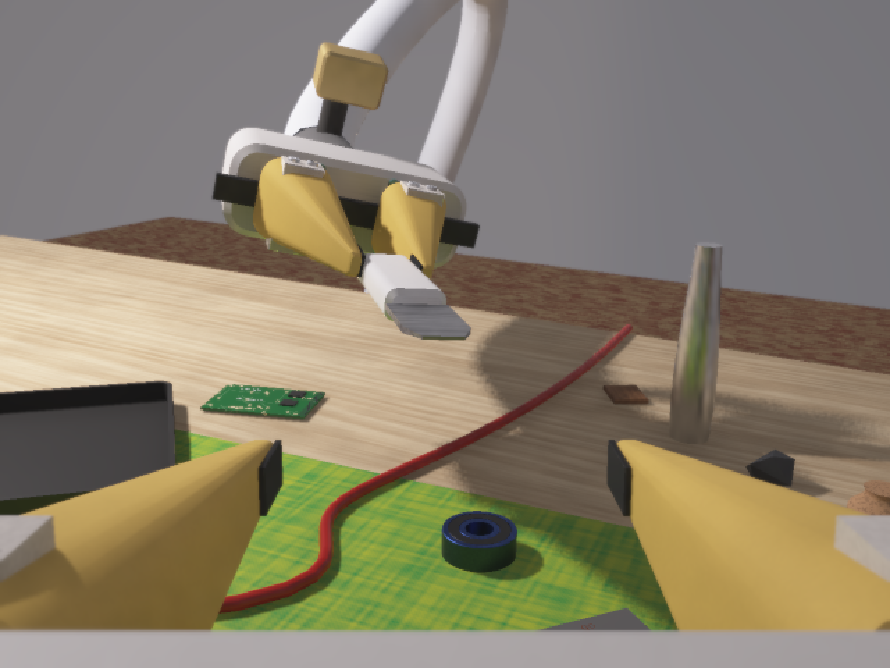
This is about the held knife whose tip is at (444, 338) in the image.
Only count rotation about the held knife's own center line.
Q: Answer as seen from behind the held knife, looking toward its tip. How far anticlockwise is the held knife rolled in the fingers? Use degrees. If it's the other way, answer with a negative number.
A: -7.8
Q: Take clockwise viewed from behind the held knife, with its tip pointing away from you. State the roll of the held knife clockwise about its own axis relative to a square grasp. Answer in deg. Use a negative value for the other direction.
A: 7.8
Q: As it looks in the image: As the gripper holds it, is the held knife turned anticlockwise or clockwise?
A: anticlockwise
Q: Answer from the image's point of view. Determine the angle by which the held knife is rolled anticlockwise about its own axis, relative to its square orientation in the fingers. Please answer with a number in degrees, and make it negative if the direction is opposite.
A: 7.8
